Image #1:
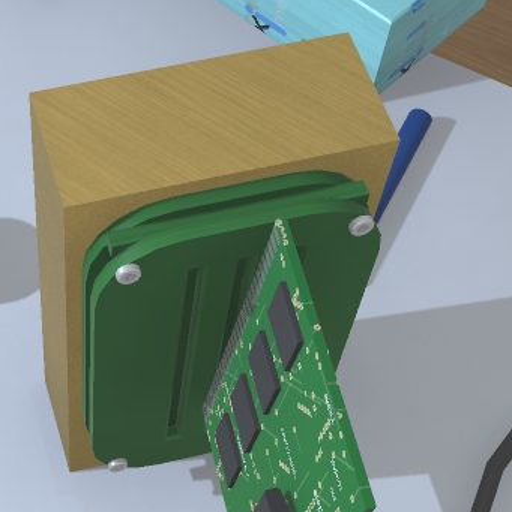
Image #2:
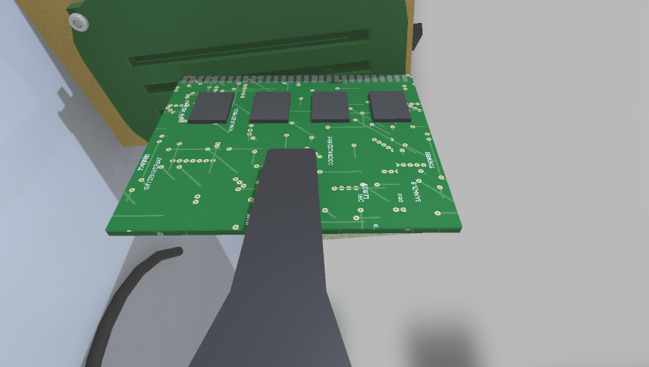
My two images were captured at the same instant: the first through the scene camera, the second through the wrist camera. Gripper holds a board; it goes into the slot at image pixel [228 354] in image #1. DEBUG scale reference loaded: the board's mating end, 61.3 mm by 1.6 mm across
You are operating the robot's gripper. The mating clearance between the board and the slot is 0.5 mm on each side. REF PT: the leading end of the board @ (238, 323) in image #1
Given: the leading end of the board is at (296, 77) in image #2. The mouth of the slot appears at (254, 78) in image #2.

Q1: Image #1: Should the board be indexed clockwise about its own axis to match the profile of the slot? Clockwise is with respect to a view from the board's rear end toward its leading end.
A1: no
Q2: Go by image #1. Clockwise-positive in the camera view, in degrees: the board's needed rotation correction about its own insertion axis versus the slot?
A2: -7.0°
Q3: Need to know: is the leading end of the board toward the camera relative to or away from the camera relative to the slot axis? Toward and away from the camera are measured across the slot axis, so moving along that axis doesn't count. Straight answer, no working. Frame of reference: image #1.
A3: toward
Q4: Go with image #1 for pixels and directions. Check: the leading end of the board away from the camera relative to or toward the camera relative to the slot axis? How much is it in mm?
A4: toward, 11 mm
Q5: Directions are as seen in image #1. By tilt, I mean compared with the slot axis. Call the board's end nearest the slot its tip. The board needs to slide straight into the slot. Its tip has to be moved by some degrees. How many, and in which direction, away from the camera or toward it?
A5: 2.2 degrees, toward the camera.
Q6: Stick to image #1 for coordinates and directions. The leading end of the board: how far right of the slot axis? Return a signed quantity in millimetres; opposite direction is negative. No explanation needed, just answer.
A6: 4
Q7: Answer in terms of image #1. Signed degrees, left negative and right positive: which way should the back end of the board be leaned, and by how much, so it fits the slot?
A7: +4.1°
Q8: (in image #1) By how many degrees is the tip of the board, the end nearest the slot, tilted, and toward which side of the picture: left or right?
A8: 4.1° to the right
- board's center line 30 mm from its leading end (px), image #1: (278, 469)
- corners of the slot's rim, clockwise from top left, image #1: (239, 261), (254, 258), (219, 427), (207, 430)
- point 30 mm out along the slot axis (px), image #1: (277, 494)
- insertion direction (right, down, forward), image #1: [-0.24, -0.85, 0.47]
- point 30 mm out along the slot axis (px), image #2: (239, 158)
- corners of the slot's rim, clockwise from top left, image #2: (143, 86), (369, 62), (370, 70), (147, 94)
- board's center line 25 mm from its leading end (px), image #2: (292, 135)
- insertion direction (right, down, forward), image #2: [0.00, -0.76, 0.64]
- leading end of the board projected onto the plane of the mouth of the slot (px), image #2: (296, 76)
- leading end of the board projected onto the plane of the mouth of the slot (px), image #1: (238, 321)
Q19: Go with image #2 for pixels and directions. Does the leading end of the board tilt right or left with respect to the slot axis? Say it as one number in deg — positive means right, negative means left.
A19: 0.6
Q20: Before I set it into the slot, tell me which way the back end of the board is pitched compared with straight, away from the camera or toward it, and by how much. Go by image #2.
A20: Toward the camera by 4.6°
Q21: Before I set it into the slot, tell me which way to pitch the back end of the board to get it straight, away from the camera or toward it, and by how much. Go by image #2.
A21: Away from the camera by 4.6°
